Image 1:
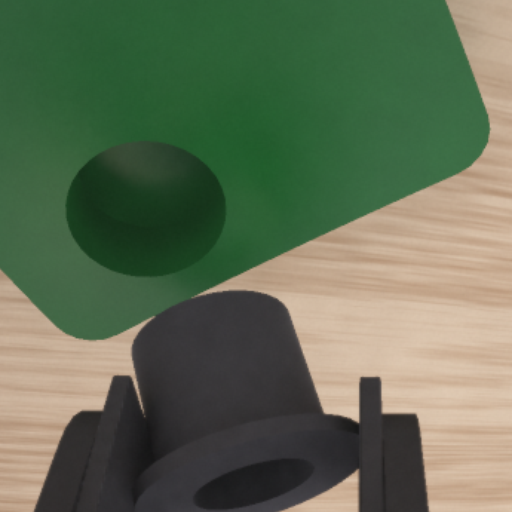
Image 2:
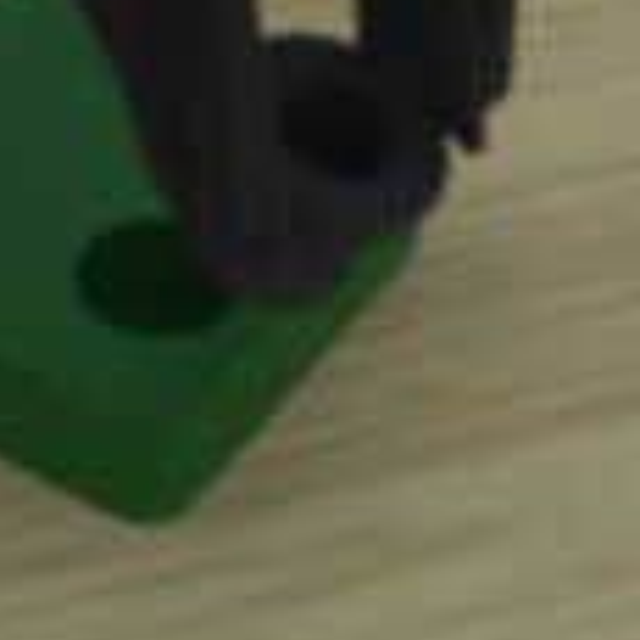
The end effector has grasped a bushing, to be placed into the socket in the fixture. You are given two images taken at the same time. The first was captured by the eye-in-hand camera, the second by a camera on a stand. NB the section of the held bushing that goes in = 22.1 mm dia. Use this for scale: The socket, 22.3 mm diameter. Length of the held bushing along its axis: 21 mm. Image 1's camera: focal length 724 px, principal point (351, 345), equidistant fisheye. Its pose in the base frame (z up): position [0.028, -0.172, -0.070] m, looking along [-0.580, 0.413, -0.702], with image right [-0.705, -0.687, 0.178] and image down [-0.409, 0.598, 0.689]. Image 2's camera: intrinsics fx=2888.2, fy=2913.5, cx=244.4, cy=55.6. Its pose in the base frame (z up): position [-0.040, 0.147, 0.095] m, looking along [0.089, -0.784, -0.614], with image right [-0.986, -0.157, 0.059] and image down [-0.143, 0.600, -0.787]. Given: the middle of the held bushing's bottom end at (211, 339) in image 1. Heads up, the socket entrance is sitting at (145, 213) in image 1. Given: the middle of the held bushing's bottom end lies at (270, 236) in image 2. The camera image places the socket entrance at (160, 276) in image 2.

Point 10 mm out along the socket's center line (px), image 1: (142, 256)
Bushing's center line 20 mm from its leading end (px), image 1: (251, 476)
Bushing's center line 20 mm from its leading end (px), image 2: (330, 135)
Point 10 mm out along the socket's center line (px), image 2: (163, 216)
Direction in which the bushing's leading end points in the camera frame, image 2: [-0.35, 0.64, 0.69]
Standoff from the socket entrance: 13.1 mm
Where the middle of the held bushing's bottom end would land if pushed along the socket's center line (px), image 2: (264, 314)
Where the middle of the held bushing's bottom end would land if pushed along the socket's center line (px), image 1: (208, 278)
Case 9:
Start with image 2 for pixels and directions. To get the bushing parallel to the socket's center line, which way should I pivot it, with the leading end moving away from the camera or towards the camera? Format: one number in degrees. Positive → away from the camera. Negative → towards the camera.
-8.3
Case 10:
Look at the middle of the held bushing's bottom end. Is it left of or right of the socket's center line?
Right
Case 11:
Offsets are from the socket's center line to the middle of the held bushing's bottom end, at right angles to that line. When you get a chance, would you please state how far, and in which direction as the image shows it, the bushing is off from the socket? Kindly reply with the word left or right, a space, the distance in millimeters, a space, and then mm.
right 13.5 mm
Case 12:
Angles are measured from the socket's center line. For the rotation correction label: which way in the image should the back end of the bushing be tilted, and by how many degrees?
Left, 17.6°
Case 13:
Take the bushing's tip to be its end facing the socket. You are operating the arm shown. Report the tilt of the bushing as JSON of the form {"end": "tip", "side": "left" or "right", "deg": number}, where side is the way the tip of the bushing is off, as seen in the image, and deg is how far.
{"end": "tip", "side": "left", "deg": 17.6}
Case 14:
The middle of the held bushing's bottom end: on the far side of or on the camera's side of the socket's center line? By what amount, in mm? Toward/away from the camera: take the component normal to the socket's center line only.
Camera's side, 5.8 mm
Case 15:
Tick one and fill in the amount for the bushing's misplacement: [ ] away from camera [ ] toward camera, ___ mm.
Toward camera, 5.8 mm
